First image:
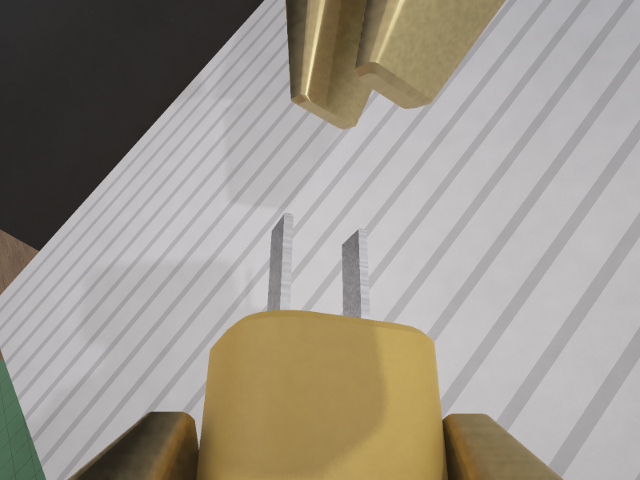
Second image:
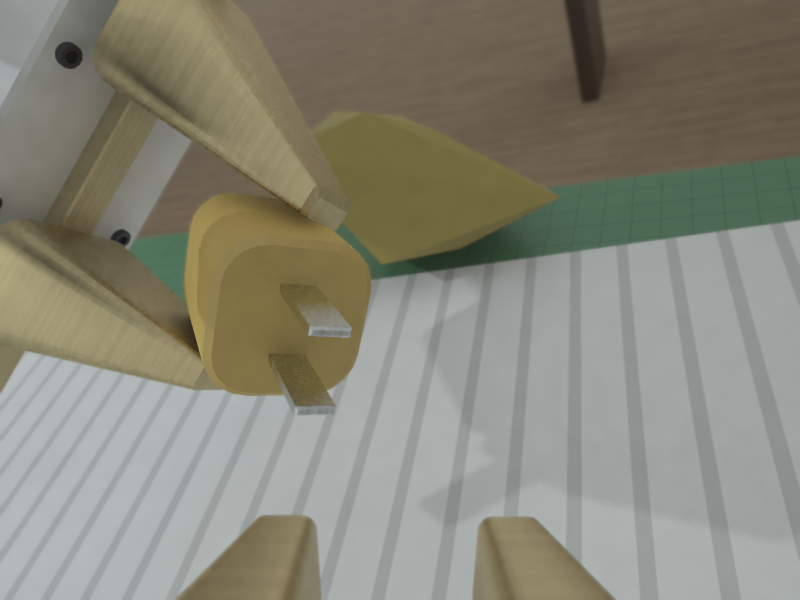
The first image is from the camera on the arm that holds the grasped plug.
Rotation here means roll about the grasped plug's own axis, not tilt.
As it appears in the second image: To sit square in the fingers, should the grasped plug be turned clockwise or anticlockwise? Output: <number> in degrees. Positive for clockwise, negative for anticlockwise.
22.5
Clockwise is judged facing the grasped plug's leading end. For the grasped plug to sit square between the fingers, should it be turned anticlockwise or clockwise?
Clockwise
